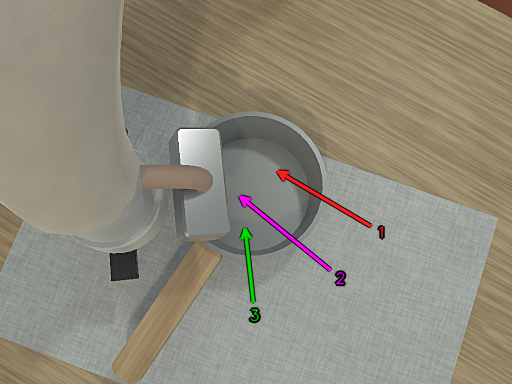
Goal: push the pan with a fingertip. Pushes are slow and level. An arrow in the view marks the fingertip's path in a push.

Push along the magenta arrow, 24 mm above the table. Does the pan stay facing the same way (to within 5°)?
Yes
